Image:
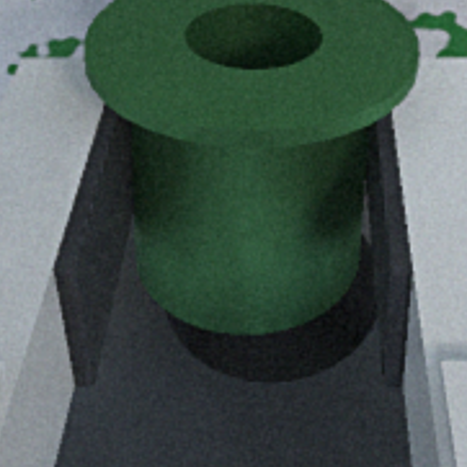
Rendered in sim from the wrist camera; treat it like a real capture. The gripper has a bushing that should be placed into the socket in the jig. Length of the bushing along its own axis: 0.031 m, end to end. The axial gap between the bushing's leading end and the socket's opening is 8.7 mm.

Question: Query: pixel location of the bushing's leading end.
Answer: (248, 245)
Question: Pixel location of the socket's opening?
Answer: (273, 280)
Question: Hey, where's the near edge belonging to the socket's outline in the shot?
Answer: (278, 382)
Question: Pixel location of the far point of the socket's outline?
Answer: (270, 198)
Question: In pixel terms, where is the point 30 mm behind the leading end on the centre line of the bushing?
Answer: (253, 41)
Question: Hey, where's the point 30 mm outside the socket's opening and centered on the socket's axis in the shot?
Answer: (269, 107)
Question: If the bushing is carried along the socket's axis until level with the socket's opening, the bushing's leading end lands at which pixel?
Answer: (250, 291)
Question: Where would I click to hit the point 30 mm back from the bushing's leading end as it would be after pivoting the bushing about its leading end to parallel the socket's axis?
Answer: (241, 57)
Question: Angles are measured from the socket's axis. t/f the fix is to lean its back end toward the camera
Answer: true
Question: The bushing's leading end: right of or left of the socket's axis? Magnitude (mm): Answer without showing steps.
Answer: Left, 3.2 mm
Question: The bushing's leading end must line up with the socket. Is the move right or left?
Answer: Right
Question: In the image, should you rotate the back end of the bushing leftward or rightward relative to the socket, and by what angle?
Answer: Leftward, 3°
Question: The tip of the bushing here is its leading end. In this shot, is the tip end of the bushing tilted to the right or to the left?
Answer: It's tilted to the left.
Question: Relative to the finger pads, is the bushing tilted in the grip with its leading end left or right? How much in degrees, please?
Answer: Left, 2 deg
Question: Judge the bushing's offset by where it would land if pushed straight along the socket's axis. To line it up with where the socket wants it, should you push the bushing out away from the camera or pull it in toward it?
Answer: Push out
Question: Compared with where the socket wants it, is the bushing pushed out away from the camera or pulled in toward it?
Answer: Pulled in
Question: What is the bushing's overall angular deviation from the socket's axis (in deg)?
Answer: 7 deg
